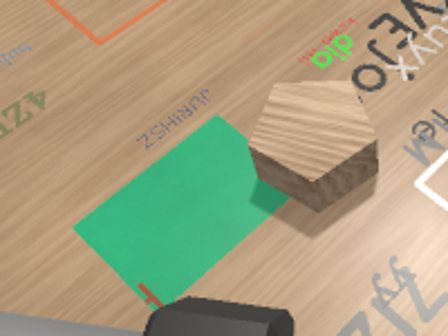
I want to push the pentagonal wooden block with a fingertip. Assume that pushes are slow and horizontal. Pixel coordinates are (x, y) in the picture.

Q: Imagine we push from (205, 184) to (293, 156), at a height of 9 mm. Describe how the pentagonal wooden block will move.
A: It slides along with almost no turn.
